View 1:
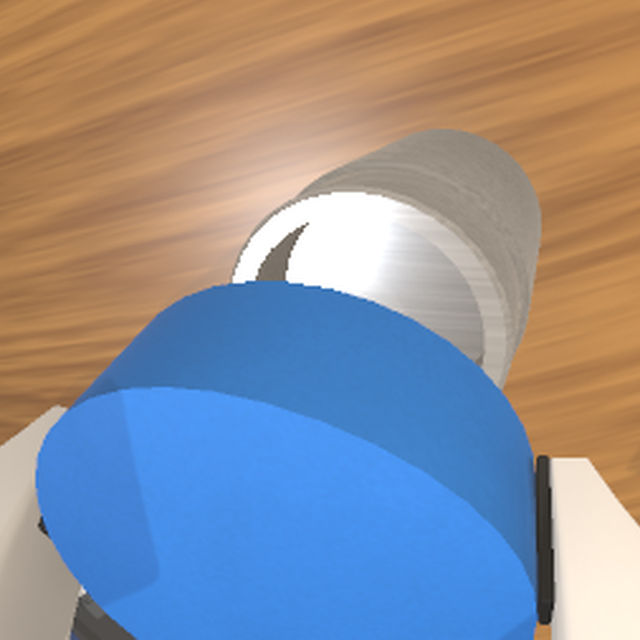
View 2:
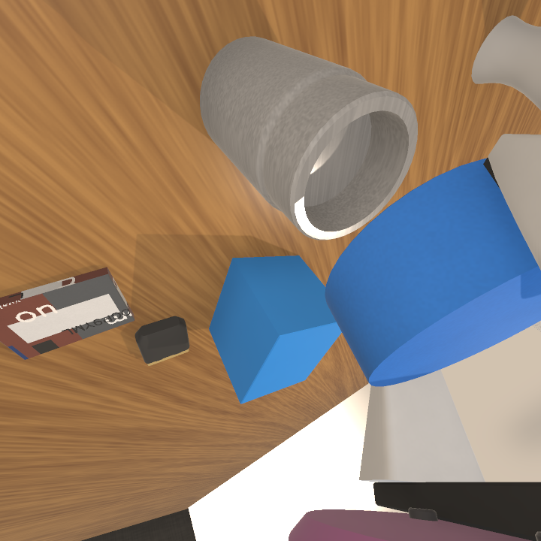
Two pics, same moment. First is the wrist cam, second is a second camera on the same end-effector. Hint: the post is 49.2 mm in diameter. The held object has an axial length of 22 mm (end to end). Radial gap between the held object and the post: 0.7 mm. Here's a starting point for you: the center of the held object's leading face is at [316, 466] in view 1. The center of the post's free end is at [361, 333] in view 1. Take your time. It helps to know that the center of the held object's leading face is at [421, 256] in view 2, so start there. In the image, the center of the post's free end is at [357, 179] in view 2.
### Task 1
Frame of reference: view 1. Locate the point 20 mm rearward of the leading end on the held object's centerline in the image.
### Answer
[271, 583]
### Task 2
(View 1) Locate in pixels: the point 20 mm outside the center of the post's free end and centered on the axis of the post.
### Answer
[322, 383]
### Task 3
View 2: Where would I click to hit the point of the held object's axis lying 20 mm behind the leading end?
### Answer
[481, 323]
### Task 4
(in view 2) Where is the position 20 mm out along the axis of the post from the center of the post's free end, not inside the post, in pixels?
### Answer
[403, 212]
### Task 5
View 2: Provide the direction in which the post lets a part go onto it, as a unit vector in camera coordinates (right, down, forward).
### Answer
[-0.46, -0.65, 0.60]
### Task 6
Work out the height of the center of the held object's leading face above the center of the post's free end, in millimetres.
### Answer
33 mm
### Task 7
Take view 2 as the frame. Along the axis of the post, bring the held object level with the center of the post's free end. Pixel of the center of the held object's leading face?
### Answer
[342, 193]
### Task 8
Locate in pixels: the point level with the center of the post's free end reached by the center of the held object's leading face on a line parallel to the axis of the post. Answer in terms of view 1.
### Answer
[380, 365]
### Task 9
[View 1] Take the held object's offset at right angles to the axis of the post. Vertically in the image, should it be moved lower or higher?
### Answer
Higher
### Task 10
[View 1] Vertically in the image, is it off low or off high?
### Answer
Low
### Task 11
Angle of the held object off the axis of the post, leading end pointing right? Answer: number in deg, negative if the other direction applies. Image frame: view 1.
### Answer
-3
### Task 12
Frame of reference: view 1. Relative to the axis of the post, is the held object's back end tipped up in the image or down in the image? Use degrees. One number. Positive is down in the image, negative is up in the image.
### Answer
9
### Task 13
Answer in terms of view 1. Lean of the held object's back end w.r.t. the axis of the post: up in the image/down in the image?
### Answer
Down
